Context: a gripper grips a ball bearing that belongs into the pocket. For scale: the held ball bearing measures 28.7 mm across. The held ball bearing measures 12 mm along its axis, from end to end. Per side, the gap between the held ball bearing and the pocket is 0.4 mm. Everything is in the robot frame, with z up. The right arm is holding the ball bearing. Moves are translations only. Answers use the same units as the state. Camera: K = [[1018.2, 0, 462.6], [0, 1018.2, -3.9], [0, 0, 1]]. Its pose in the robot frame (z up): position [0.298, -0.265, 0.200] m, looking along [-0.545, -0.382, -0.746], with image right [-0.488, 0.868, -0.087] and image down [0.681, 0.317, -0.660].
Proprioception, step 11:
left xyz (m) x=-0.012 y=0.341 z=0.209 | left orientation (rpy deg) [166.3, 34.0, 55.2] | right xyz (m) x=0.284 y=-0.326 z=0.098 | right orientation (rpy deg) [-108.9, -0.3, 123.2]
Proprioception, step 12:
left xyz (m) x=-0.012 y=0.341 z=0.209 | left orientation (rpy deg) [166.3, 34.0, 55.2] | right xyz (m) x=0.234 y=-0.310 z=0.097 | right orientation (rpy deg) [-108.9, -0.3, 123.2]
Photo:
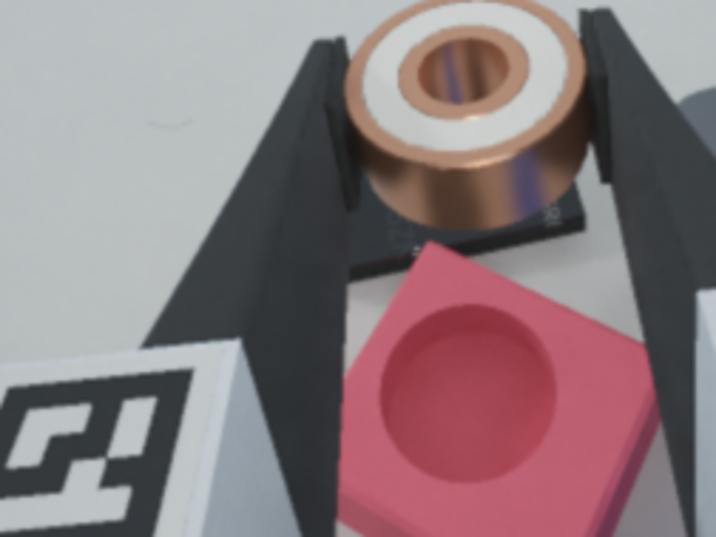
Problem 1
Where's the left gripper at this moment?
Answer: x=-0.012 y=0.341 z=0.209
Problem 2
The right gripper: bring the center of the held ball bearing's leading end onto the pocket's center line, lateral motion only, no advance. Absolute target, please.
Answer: x=0.244 y=-0.311 z=0.097
